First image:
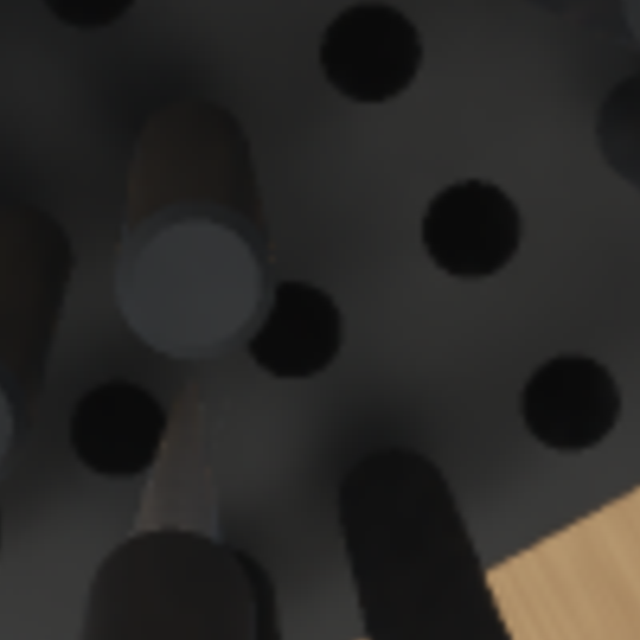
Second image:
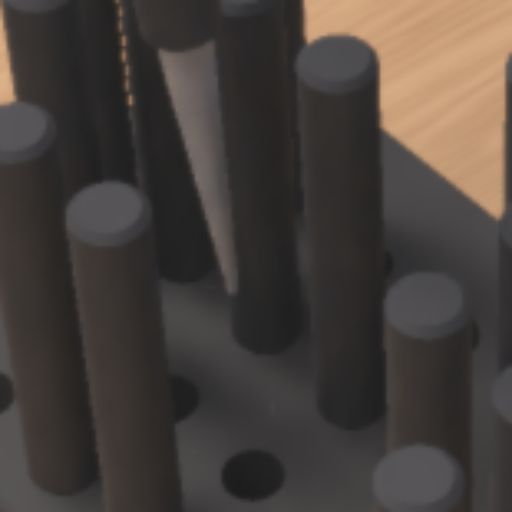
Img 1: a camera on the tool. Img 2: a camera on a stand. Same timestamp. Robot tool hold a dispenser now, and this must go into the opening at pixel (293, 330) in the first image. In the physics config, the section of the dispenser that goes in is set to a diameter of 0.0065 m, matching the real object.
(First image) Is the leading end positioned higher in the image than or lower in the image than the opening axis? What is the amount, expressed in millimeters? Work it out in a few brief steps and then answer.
Leading end at [188, 388], opening at [293, 330]
Gap along the axis ≈ 25.7 mm
Pushed straight in, it lands at [187, 324]
Its miss has a component of 5.8 px toward the top of the picture
Scale that way ≈ 12.13 px/mm
Offset = 5.8 / 12.13 = 0.5 mm
Final answer: higher, 0.5 mm

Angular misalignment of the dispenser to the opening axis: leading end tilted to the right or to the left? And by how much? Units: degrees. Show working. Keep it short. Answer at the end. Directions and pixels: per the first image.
Leading end at [188, 388]
30 mm back along its center line: [177, 521]
If it were straight, that would be at [189, 488]
The difference has a component of 11.8 px to the left
At about 16.53 px/mm, that's 11.8 / 16.53 = 0.7 mm
Its rear end leans asin(0.7 / 30) = 1° that way, so its leading end points to the right
Final answer: right, 1°

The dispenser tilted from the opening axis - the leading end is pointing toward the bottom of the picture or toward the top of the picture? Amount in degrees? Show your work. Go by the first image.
Leading end at [188, 388]
30 mm back along its center line: [177, 521]
If it were straight, that would be at [189, 488]
The difference has a component of 33.2 px toward the bottom of the picture
At about 16.07 px/mm, that's 33.2 / 16.07 = 2.1 mm
Its rear end leans asin(2.1 / 30) = 4° that way, so its leading end points toward the top of the picture
Final answer: up, 4°

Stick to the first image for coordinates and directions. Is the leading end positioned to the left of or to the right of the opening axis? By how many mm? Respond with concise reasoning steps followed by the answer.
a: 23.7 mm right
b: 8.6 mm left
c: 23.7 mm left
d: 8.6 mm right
Leading end at [188, 388], opening at [293, 330]
Gap along the axis ≈ 25.7 mm
Pushed straight in, it lands at [187, 324]
Its miss has a component of 106.1 px to the left
Scale that way ≈ 12.34 px/mm
Offset = 106.1 / 12.34 = 8.6 mm
Final answer: b
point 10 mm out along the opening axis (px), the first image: [299, 353]
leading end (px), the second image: [233, 289]
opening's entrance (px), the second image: [252, 475]
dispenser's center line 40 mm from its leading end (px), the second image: [187, 55]
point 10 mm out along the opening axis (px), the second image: [248, 426]
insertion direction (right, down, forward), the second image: [0.03, 0.63, 0.78]
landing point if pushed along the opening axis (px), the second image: [244, 421]
